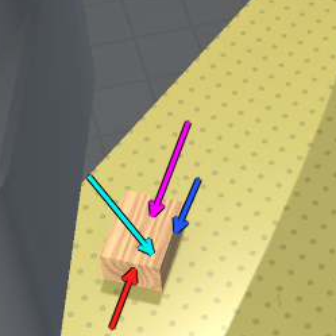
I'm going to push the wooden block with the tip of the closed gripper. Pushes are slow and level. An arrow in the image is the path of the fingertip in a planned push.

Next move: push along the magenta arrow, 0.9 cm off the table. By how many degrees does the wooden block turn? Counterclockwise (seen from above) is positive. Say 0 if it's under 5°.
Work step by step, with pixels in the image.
The push goes from (187, 123) to (153, 214).
In the image, it goes mostly down.
The center of mass is at (143, 240).
The push's line passes through the center of mass.
Pushing down, through the center of mass, slides it with almost no turn.
Answer: 0
